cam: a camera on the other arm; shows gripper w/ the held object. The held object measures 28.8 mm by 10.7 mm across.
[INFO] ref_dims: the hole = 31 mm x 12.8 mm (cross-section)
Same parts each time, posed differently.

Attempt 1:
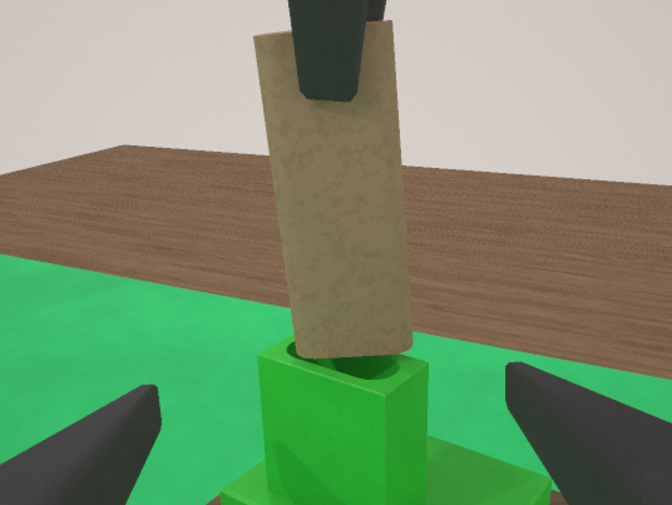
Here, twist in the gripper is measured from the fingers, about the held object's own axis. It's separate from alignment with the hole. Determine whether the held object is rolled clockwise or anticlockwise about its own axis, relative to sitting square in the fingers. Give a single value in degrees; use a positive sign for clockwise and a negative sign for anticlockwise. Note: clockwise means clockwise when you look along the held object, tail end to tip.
-10

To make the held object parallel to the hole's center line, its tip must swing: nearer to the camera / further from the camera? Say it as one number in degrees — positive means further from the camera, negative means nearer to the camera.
-1

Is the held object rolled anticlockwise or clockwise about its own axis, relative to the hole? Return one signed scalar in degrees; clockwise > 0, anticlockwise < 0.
-32

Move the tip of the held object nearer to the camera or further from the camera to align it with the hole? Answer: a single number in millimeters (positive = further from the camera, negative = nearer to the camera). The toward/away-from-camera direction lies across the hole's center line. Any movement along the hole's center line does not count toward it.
-1.7
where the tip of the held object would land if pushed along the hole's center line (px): (354, 353)

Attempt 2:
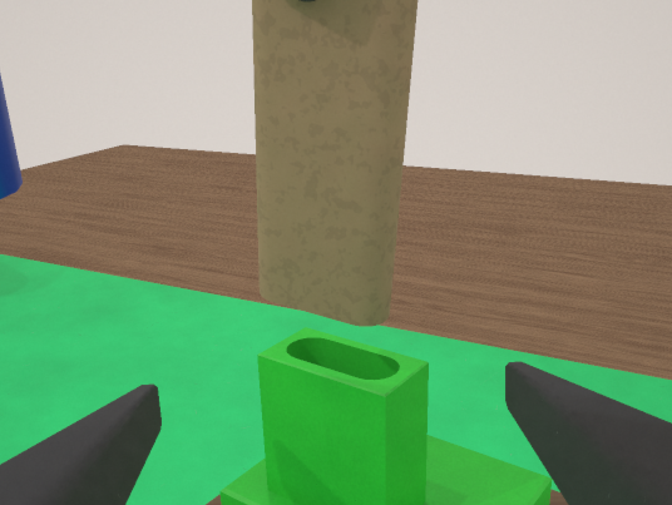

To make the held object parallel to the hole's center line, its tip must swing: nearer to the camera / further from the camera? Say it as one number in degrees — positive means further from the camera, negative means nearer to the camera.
-10

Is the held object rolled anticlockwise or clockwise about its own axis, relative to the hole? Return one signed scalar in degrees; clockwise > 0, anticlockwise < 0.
-11

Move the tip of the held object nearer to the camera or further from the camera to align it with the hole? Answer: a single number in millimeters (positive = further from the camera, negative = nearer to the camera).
18.6
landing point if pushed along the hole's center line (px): (326, 396)
